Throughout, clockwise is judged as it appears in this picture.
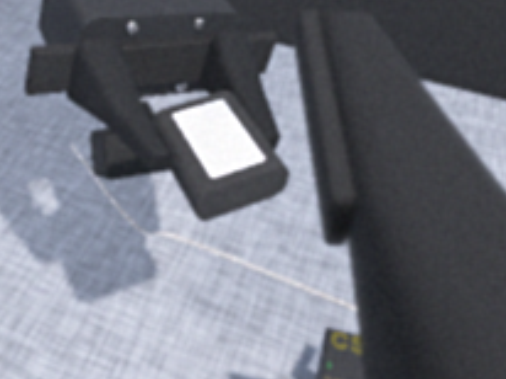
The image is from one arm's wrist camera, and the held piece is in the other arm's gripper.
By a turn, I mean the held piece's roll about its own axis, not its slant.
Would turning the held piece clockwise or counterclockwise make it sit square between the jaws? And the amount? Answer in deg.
13° clockwise
